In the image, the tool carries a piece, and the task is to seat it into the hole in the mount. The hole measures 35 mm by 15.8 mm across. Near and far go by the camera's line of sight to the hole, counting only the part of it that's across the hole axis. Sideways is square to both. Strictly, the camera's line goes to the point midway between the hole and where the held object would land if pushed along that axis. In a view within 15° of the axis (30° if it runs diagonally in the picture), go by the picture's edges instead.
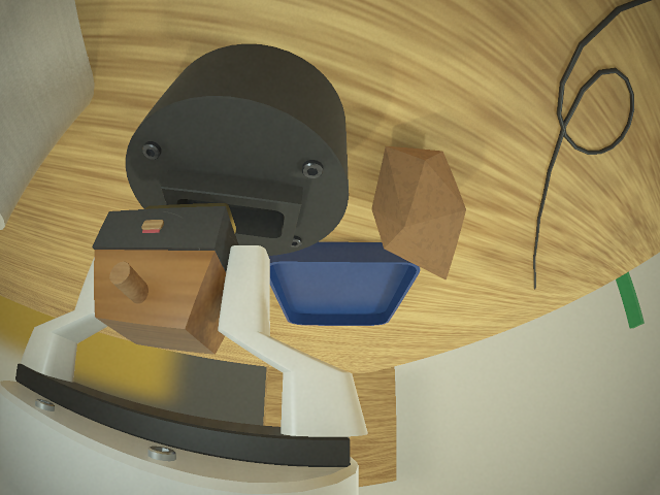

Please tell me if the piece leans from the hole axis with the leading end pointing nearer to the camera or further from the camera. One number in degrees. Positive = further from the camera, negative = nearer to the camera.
5
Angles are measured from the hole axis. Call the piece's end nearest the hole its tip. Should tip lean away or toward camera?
toward
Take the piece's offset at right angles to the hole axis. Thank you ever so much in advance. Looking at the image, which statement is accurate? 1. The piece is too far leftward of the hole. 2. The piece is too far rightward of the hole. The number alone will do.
1
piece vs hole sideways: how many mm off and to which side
13.0 mm, left
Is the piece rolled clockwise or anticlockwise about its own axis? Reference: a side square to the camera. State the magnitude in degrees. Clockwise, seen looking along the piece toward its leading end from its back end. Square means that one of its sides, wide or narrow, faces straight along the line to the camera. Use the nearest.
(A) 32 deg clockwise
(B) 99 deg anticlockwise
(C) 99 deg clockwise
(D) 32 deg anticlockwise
D
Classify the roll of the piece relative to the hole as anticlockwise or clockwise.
Anticlockwise
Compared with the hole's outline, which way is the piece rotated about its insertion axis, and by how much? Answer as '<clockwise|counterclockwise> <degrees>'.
counterclockwise 11
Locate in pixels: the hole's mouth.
(229, 219)
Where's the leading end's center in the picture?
(189, 215)
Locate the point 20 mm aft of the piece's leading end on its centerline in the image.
(172, 269)
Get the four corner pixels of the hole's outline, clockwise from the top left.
(174, 197), (285, 212), (280, 239), (183, 226)
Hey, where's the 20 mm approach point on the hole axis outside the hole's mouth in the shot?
(217, 276)
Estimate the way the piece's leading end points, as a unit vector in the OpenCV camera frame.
[-0.02, -0.82, 0.57]
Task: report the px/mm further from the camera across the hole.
1.8
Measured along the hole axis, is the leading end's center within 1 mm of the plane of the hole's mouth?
Yes
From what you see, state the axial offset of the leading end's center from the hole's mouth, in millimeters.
0.9 mm
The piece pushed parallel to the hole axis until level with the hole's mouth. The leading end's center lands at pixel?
(190, 213)
